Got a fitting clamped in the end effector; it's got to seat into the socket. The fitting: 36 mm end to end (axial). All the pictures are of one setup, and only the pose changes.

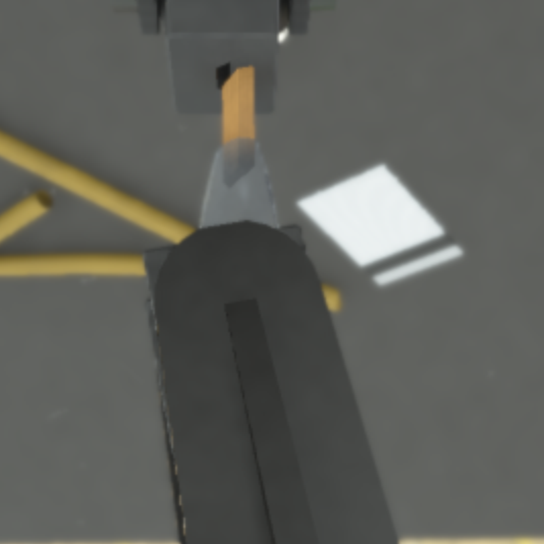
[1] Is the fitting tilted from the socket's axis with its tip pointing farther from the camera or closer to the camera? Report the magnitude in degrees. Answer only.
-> 0°
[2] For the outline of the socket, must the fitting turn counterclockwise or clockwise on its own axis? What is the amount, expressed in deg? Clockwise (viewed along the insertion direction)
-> counterclockwise, 23°
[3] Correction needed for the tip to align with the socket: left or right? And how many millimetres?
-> left, 1.4 mm
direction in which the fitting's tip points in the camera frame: [-0.01, -0.95, 0.32]

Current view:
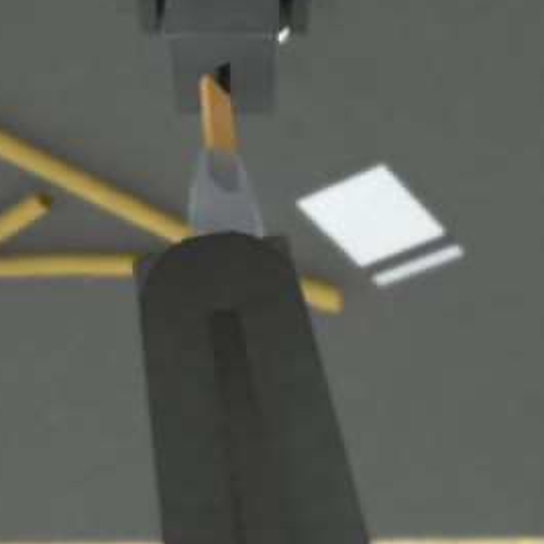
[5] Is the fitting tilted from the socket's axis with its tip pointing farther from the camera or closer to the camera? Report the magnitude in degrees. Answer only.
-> closer, 1°
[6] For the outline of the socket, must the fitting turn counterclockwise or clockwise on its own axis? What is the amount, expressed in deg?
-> clockwise, 22°
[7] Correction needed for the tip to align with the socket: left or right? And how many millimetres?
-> right, 1.1 mm
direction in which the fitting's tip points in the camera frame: [-0.09, -0.95, 0.31]

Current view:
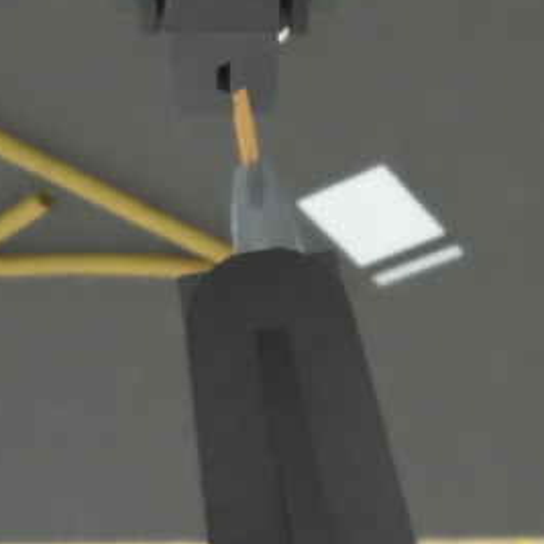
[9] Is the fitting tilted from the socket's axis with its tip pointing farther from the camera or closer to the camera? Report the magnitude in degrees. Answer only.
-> farther, 1°
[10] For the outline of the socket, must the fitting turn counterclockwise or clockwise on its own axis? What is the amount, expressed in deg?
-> 0°
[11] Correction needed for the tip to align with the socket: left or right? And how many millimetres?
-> left, 1.8 mm
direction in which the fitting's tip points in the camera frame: [-0.17, -0.93, 0.33]

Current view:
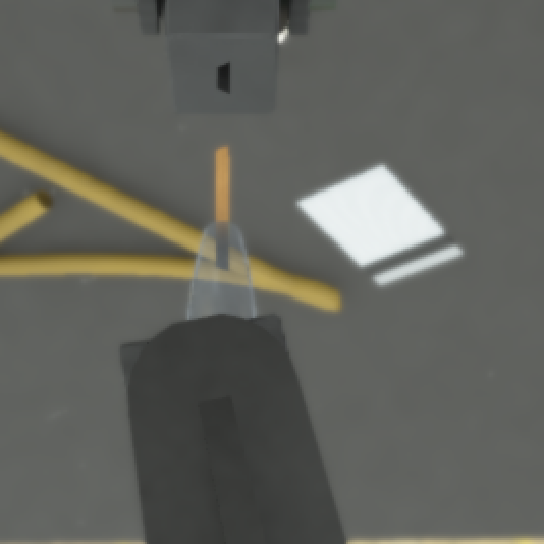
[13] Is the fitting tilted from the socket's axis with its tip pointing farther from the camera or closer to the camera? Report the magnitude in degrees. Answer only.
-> 0°
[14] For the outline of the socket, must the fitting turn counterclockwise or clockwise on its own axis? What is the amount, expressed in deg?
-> 0°
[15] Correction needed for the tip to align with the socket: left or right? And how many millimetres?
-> 0.0 mm
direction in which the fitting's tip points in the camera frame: [0.00, -0.95, 0.32]

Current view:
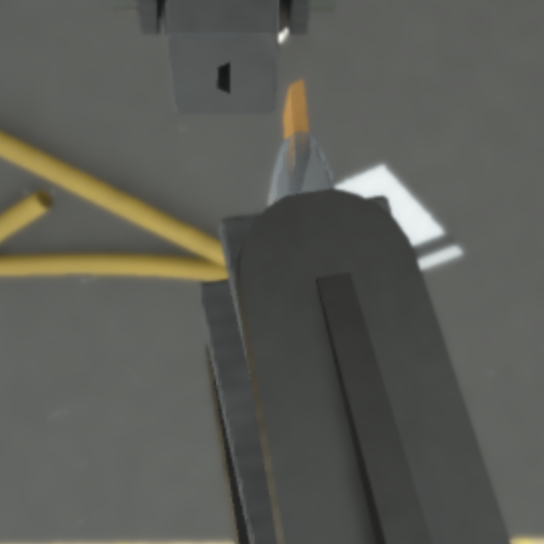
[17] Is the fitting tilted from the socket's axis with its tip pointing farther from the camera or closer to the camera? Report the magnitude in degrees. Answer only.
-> farther, 21°
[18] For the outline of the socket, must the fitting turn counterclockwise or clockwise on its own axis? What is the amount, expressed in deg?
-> counterclockwise, 8°
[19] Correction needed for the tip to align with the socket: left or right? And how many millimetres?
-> left, 7.5 mm
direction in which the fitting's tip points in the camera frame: [-0.03, -0.77, 0.64]

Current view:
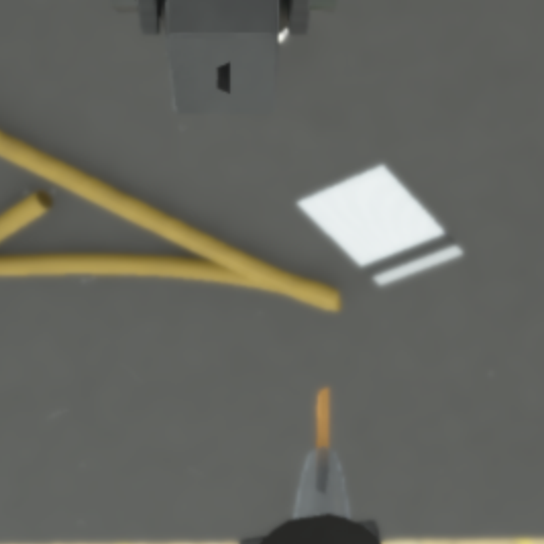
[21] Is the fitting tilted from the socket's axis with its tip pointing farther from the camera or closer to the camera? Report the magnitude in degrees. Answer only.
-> farther, 16°
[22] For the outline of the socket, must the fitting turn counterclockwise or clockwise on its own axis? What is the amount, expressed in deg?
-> 0°
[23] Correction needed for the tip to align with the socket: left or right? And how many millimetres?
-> left, 11.4 mm
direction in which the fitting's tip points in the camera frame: [0.05, -0.82, 0.57]

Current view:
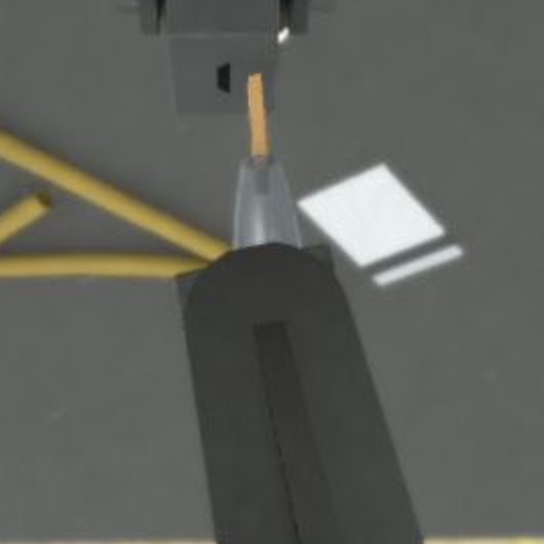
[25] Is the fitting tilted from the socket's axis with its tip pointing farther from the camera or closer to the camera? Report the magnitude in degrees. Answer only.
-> closer, 13°
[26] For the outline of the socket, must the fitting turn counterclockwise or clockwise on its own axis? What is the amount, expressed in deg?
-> 0°
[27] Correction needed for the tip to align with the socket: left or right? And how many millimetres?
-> left, 3.3 mm
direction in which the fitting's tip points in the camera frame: [-0.08, -0.99, 0.10]

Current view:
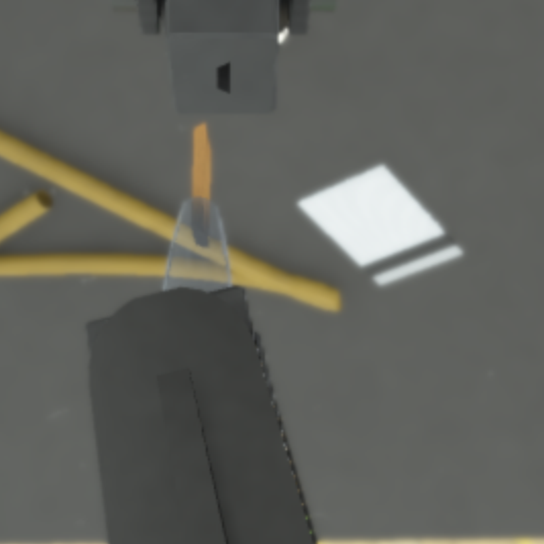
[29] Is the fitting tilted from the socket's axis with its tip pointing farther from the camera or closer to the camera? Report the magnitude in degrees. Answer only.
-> farther, 1°
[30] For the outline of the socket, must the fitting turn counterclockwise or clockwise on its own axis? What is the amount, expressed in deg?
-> clockwise, 4°
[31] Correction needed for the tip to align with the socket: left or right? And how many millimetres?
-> right, 2.2 mm
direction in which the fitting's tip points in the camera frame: [0.01, -0.94, 0.34]
